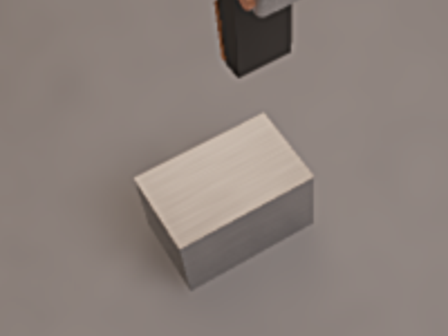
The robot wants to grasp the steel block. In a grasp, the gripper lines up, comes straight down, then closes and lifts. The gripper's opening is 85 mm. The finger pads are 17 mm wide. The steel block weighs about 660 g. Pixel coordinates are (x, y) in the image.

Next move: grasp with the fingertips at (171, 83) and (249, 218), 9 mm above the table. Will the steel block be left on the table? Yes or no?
Yes
